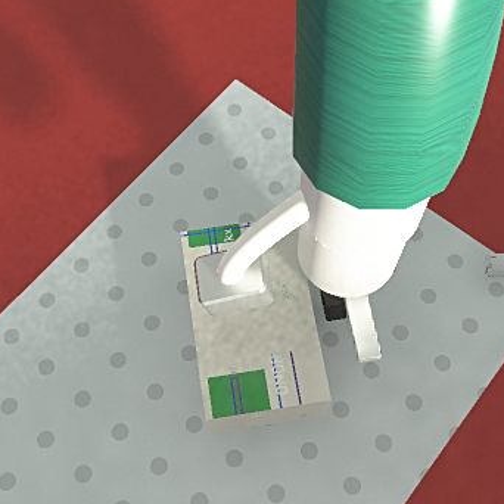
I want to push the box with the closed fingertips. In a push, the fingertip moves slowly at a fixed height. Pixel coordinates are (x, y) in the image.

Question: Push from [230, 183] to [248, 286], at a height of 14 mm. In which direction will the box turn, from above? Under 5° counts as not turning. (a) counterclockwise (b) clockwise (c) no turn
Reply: c

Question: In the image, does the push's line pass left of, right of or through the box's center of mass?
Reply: Through it
